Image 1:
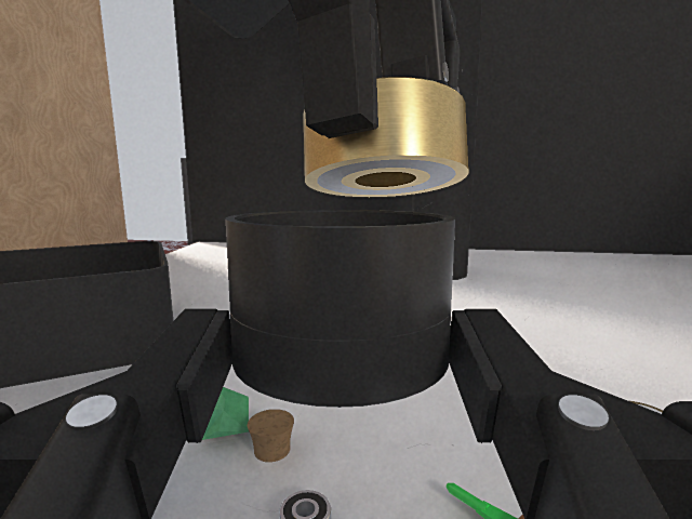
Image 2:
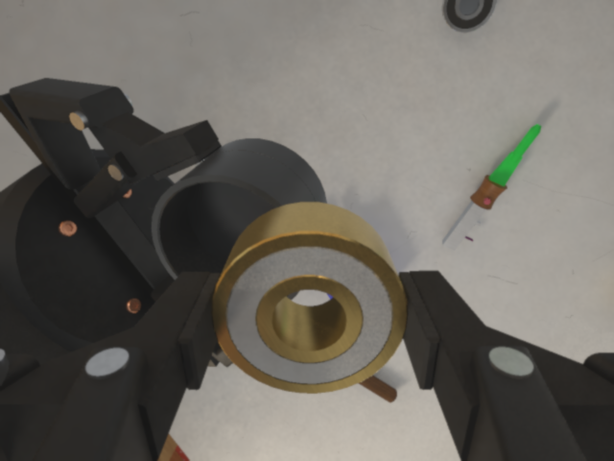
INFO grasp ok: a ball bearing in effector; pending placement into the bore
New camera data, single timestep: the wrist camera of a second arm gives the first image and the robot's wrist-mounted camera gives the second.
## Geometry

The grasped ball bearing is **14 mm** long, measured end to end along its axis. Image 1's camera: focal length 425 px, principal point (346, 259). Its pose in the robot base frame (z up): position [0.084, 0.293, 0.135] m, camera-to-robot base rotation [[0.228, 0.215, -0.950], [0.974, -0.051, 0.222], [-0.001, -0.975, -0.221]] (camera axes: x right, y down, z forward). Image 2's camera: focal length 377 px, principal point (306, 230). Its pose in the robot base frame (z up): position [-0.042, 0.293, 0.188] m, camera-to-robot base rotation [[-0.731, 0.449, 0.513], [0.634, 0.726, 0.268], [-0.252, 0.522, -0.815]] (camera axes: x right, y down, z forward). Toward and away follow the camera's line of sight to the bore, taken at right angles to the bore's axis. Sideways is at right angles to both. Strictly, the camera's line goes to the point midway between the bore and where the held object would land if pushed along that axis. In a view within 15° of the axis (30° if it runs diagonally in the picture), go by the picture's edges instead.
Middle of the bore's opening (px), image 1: (340, 216)
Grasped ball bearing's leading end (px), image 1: (385, 179)
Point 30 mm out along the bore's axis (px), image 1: (340, 19)
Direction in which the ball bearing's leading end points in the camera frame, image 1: [0.03, 1.00, -0.06]
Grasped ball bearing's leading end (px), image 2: (309, 279)
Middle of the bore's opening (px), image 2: (228, 251)
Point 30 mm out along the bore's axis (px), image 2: (153, 358)
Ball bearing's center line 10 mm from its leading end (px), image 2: (309, 309)
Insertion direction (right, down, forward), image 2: [0.21, -0.51, 0.83]
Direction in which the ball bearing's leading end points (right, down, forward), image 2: [0.01, -0.40, 0.92]
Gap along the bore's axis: 6.1 mm
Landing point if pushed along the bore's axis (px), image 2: (315, 262)
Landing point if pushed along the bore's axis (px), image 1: (384, 209)

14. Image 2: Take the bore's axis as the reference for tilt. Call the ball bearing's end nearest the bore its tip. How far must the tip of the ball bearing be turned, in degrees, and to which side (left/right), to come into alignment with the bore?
7.0 degrees, right

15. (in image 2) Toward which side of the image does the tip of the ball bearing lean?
Left

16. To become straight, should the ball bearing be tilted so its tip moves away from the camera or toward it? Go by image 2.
It should be tilted so its tip moves toward the camera.

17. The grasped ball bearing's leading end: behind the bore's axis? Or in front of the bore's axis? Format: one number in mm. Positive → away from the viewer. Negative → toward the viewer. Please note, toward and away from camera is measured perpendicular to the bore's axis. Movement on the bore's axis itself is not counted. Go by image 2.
-8.6

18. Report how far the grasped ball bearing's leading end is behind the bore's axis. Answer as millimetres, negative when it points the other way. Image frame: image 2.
-8.6

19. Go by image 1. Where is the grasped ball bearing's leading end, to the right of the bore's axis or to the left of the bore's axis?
Right

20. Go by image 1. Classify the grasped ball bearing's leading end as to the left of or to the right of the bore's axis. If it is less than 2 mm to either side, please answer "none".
Right

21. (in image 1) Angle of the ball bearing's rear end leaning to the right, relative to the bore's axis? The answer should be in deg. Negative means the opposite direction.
-2.4
